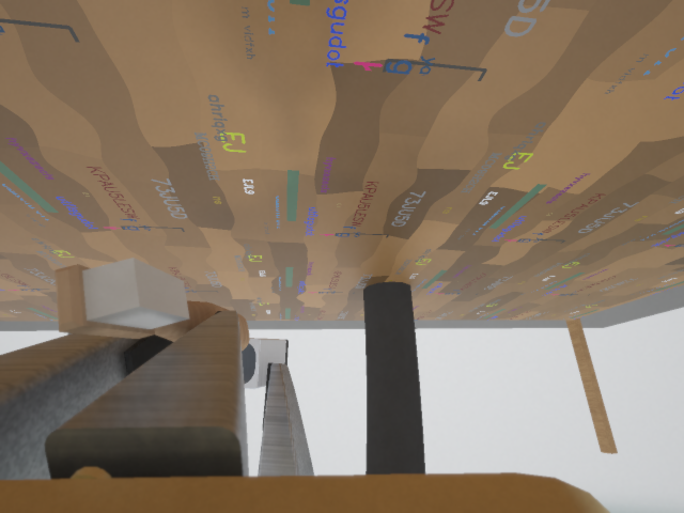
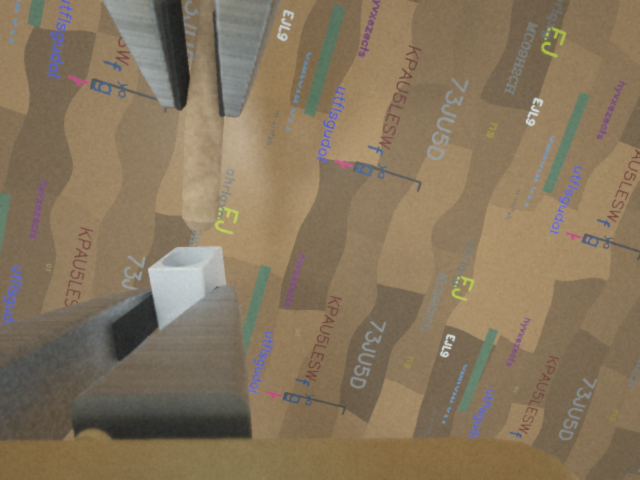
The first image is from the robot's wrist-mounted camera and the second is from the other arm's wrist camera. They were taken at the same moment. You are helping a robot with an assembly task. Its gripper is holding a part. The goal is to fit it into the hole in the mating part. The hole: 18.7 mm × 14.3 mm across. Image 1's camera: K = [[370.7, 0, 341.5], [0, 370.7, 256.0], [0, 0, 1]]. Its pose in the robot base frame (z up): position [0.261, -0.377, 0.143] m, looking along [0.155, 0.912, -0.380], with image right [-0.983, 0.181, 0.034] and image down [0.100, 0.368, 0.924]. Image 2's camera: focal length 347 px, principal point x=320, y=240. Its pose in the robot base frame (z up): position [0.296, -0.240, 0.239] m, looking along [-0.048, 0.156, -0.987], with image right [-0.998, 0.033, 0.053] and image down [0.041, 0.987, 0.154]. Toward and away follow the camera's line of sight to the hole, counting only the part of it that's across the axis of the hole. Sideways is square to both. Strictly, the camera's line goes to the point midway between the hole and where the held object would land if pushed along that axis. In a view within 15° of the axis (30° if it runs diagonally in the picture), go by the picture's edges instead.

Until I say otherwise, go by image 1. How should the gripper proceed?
Swing the part's tail end 9° farther from the camera, pivoting on its leading end. Turn it 17° clockwise, as seen from its tail end. Shift the part 12 mm down in the image and 1 mm farther from the camera. Then slide it straight in.
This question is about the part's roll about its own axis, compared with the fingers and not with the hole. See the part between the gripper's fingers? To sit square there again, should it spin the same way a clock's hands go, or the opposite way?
It should spin the same way as a clock's hands, by 14°.
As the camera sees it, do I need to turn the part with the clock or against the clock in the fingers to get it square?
with
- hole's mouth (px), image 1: x=240, y=362
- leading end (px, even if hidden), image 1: x=237, y=333
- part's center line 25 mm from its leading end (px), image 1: x=217, y=329
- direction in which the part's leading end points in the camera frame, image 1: [0.01, 0.26, 0.96]
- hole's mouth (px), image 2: x=187, y=256
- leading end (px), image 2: x=200, y=227
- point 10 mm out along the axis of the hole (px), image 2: x=183, y=227
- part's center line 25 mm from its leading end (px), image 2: x=203, y=157
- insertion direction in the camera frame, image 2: [0.02, 0.95, 0.30]
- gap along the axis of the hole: 7 mm
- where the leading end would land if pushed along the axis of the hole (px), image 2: x=202, y=244
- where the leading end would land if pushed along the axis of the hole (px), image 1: x=243, y=334
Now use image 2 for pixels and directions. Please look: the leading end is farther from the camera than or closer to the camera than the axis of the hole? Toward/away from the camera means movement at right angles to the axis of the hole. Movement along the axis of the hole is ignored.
farther
